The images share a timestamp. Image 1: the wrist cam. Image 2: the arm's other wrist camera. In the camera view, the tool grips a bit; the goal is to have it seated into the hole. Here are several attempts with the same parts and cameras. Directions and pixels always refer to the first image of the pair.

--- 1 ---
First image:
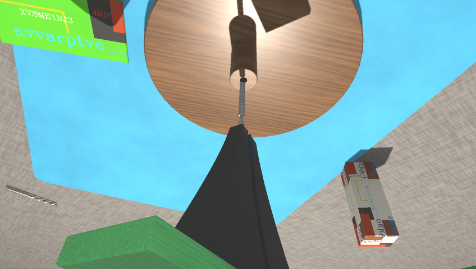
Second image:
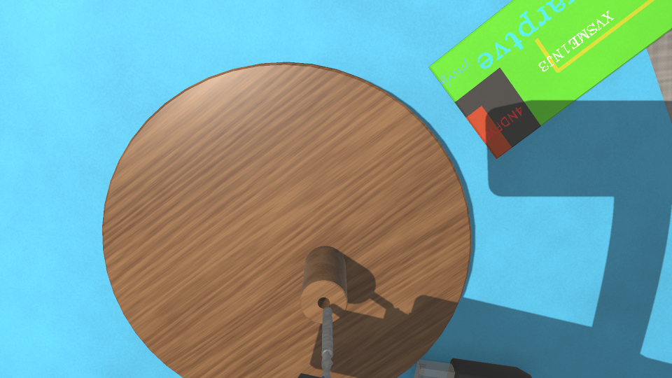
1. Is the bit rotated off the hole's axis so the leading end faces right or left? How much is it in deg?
0°

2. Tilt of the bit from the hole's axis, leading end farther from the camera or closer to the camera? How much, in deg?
farther, 1°

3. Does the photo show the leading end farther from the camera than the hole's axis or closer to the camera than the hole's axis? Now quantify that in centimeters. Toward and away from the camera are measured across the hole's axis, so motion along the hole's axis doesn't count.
closer, 0.1 cm
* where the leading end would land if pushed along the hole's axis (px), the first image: (242, 78)

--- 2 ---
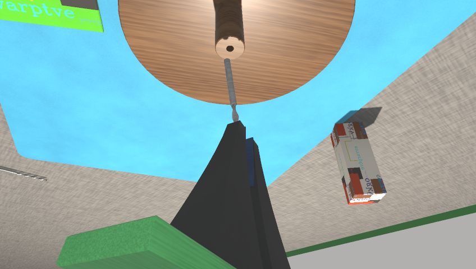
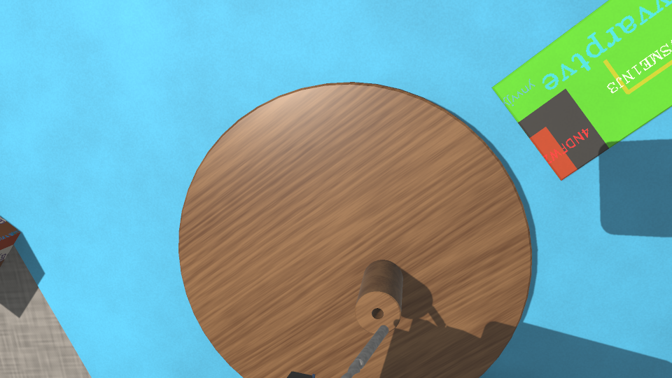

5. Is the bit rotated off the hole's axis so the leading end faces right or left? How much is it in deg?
left, 6°

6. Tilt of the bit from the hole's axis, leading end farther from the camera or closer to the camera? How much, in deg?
closer, 12°

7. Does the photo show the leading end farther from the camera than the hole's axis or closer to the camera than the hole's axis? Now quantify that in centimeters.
closer, 0.2 cm
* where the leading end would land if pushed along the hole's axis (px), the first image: (226, 45)

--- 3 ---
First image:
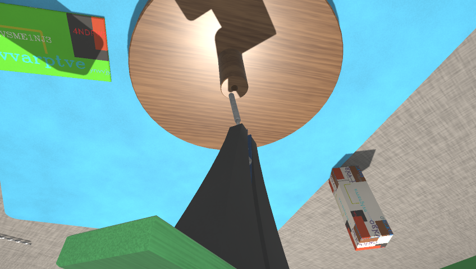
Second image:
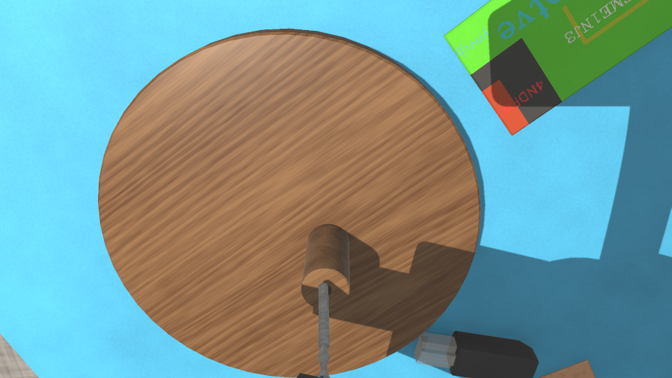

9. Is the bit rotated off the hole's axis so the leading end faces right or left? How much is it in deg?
left, 4°

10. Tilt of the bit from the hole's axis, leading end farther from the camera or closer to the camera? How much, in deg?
farther, 6°

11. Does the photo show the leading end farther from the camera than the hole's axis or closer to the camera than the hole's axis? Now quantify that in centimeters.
farther, 0.2 cm
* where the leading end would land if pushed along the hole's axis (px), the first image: (230, 92)
